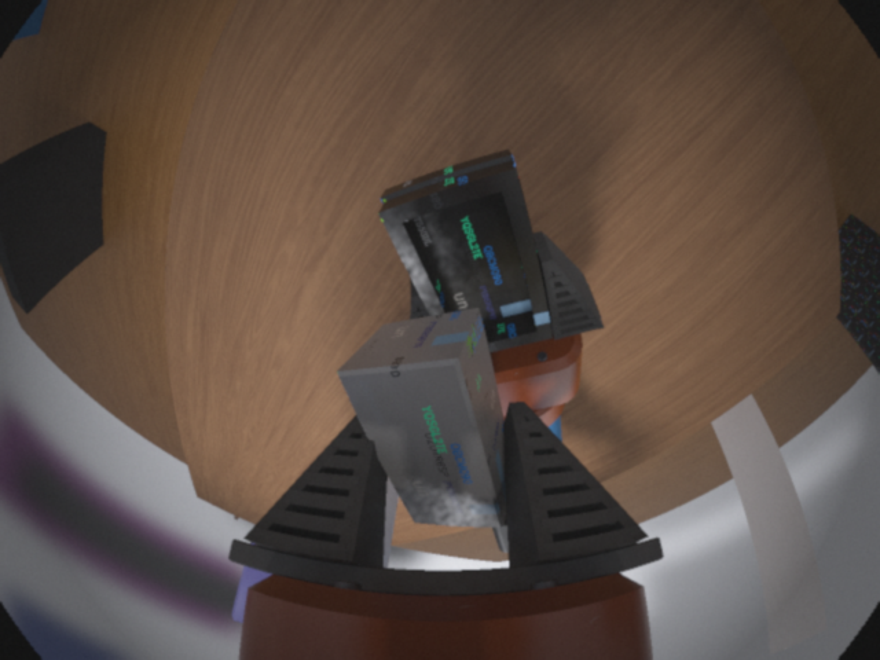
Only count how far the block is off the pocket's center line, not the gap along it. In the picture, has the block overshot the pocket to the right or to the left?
It has overshot to the left.

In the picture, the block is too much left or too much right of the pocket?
Too much left

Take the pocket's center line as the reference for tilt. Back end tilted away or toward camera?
toward

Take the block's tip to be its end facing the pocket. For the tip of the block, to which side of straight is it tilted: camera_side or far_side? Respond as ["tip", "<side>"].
["tip", "far_side"]

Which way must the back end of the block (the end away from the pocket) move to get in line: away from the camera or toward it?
Away from the camera

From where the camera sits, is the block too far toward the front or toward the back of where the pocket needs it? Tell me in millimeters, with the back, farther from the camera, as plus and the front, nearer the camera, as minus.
+17.4 mm

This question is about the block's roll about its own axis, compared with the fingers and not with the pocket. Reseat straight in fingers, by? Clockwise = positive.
+15°

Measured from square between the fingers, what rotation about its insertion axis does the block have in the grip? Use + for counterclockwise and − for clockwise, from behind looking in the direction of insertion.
15°

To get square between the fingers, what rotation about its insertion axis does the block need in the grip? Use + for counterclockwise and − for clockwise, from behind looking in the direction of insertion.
-15°

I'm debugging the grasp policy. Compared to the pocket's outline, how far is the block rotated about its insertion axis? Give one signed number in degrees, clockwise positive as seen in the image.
2°

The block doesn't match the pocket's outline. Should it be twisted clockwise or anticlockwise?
anticlockwise

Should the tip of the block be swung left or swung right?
It should be swung left.

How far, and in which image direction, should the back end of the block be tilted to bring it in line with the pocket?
11° to the right
